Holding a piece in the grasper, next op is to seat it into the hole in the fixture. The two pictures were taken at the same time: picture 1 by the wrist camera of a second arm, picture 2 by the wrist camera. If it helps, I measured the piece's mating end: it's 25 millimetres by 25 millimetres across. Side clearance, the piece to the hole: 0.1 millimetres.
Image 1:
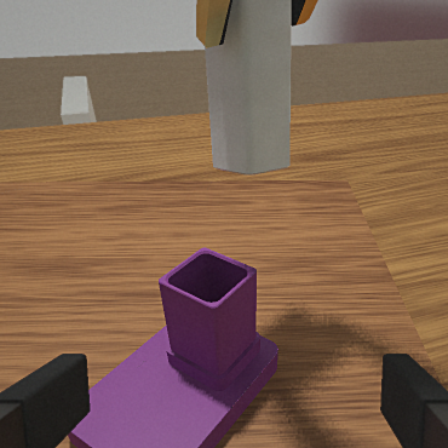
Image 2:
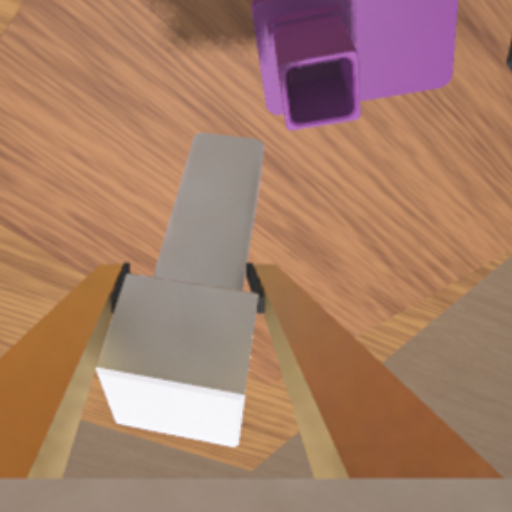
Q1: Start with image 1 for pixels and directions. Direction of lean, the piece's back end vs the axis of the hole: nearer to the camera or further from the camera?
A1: further
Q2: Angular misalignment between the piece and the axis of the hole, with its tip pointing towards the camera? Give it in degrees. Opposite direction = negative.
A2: 13.7
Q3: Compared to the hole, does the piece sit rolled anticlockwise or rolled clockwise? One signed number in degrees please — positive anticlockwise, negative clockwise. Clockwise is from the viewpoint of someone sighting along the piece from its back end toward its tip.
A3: -12.8
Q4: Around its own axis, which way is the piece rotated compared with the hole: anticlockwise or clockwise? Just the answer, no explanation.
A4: clockwise
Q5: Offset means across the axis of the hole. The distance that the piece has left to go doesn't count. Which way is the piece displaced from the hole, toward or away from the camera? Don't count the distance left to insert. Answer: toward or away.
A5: away
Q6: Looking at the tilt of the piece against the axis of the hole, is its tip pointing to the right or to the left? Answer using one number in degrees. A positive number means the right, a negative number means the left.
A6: 1.0
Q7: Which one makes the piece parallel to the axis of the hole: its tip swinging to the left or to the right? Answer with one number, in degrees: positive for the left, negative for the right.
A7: 1.0
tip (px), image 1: (251,167)
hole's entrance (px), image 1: (208,274)
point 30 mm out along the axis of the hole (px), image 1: (202,209)
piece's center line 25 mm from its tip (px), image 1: (249,102)
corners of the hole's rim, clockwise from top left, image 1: (163,279), (204,249), (251,269), (213,303)
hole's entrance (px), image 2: (320,93)
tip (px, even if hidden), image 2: (227,160)
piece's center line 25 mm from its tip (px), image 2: (216,211)
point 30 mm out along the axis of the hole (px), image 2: (332,131)
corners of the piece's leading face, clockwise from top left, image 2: (195,132), (262,139), (257,186), (196,178)
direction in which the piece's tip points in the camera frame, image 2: [0.20, -0.74, 0.64]
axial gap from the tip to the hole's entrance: 31.0 mm
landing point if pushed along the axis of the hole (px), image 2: (228,119)
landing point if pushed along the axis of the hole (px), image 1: (251,230)
